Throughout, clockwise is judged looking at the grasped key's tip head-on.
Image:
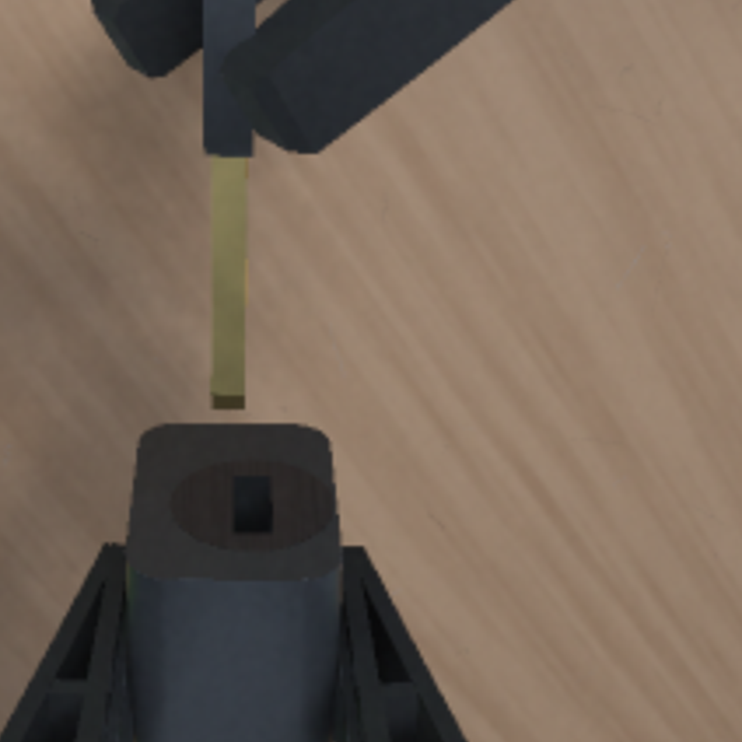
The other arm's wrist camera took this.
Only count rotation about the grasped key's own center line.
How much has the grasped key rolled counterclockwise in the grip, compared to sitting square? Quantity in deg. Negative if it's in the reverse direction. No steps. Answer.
31
